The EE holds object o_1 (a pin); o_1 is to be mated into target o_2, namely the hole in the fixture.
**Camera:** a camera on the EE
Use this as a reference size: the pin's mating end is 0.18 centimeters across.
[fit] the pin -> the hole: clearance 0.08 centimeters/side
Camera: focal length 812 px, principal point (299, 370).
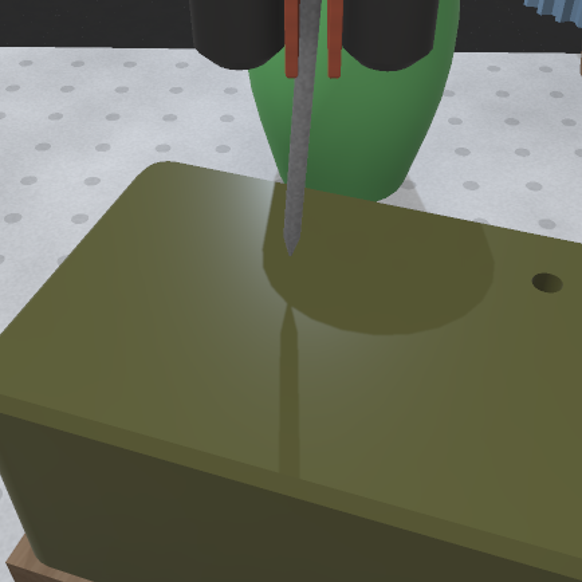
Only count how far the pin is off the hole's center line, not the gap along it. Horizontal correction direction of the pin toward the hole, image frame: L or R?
R
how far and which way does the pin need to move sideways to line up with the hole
28.7 mm right
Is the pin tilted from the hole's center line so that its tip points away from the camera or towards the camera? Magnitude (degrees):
Away, 1°
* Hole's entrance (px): (547, 282)
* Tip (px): (290, 255)
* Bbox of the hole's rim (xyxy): [531, 273, 563, 292]
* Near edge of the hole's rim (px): (547, 292)
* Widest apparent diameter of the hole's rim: 32 px
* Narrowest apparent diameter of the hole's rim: 19 px
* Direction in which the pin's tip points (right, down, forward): [-0.07, 0.67, 0.74]
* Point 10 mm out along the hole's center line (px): (569, 208)
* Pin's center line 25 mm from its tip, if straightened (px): (290, 32)
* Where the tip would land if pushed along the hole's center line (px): (290, 273)
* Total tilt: 4°
